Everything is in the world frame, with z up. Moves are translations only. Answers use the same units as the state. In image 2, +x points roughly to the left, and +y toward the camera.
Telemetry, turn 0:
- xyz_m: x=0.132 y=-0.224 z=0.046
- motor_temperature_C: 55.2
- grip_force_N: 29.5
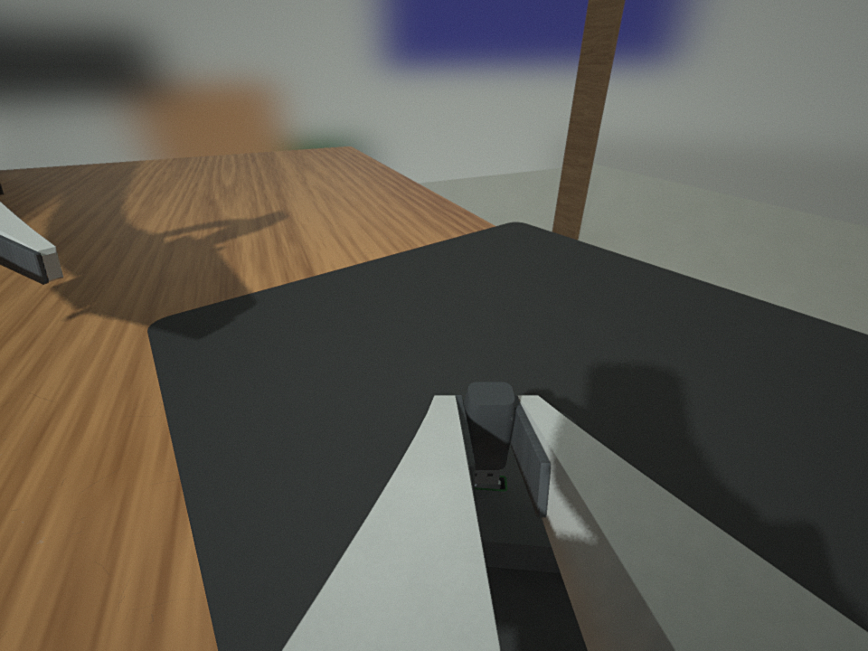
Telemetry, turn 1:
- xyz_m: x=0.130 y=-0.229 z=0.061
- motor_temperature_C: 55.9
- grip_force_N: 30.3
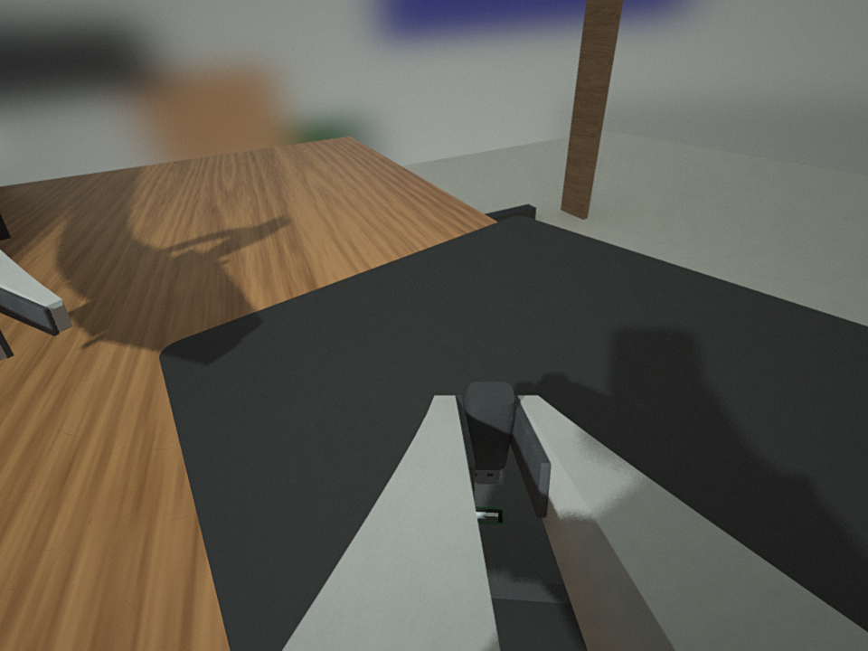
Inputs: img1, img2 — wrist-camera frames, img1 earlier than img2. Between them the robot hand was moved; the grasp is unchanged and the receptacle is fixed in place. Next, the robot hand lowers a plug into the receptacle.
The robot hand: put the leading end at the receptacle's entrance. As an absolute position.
x=0.128 y=-0.227 z=0.042
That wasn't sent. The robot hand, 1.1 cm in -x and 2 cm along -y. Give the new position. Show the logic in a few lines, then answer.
Now at x=0.130 y=-0.229 z=0.061
Move by x=-0.011 y=-0.020 z=0.000
x: 0.130 - 0.011 = 0.119
y: -0.229 - 0.020 = -0.249
z: 0.061 + 0.000 = 0.061
Answer: x=0.119 y=-0.249 z=0.061
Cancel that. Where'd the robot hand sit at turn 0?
x=0.132 y=-0.224 z=0.046
